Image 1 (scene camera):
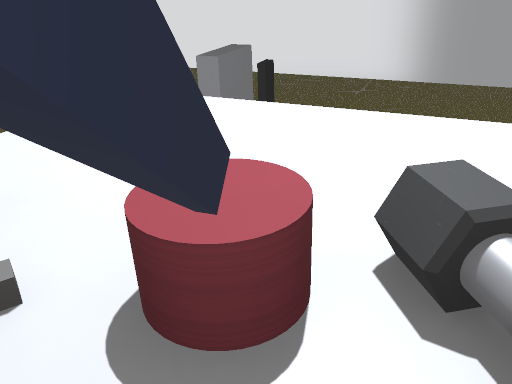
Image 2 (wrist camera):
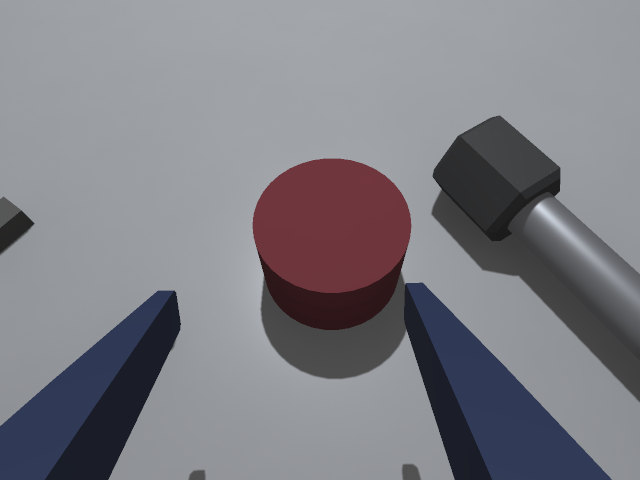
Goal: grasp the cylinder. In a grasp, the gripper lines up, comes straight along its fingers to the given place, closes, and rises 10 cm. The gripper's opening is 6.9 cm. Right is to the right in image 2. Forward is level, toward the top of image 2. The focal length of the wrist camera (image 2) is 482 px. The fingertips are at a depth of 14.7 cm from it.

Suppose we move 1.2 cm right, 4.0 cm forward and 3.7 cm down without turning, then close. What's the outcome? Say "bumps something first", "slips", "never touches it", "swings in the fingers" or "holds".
holds

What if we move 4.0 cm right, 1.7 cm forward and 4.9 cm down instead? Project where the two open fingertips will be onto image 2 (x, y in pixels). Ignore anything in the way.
(314, 313) and (482, 308)

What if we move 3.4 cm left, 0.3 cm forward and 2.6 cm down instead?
(105, 329) and (299, 323)

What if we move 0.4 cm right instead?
(192, 308) and (418, 301)

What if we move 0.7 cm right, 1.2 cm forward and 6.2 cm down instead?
(238, 336) and (399, 331)

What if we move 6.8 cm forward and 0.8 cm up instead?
(199, 123) and (390, 116)

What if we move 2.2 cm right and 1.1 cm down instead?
(256, 320) and (469, 314)
